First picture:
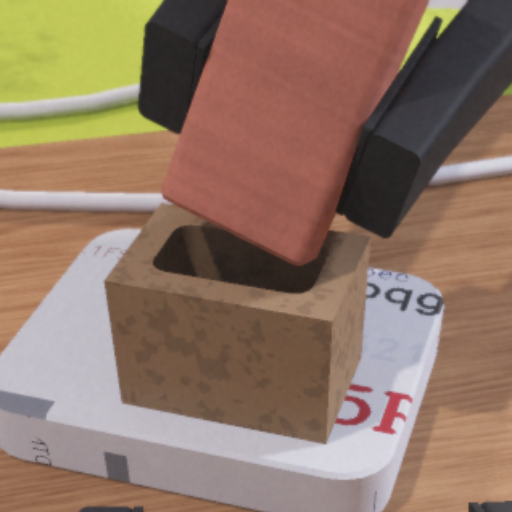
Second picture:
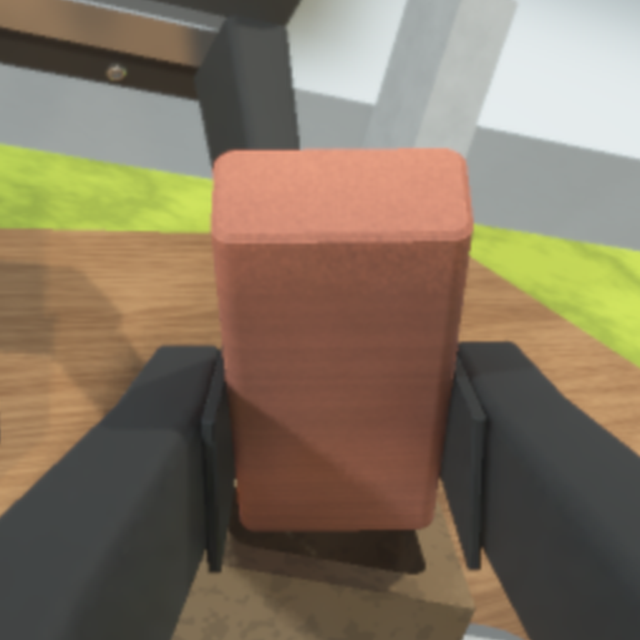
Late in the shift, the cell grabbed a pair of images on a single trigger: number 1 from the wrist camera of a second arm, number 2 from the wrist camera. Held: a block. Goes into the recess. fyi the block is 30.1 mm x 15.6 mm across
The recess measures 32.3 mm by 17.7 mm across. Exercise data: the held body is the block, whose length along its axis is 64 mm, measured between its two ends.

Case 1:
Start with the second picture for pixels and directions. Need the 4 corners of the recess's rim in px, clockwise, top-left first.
(225, 481), (411, 516), (430, 578), (229, 542)
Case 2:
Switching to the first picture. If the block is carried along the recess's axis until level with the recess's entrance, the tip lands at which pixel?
(239, 260)
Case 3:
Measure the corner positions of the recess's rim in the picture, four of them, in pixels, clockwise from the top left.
(179, 222), (332, 247), (308, 296), (146, 268)
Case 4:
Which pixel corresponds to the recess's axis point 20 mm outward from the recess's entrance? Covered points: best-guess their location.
(238, 158)
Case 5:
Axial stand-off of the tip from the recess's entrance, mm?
6.7 mm
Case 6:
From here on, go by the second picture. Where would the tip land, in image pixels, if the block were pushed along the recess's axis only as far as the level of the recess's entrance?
(324, 525)
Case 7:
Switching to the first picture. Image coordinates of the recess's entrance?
(240, 258)
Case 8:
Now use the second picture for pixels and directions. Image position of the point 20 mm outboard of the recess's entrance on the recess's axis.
(361, 422)
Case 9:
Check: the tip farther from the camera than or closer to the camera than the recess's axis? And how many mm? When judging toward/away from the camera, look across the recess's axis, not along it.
Farther, 0.9 mm
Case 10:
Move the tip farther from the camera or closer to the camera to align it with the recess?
Closer
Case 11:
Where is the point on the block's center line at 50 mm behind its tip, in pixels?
(339, 272)
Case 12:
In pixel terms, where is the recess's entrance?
(325, 528)
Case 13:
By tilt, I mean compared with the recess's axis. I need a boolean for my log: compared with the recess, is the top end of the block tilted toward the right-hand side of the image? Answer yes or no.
no
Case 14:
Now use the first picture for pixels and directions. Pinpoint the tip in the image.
(238, 229)
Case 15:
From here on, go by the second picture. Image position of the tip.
(336, 491)
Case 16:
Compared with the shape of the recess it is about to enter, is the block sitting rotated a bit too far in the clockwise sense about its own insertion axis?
Yes
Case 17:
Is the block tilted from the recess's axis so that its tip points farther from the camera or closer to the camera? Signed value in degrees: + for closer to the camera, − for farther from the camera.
-29
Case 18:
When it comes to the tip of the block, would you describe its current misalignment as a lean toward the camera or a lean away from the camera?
Away
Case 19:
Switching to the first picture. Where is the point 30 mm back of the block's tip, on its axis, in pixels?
(303, 66)
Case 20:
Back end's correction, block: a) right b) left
b
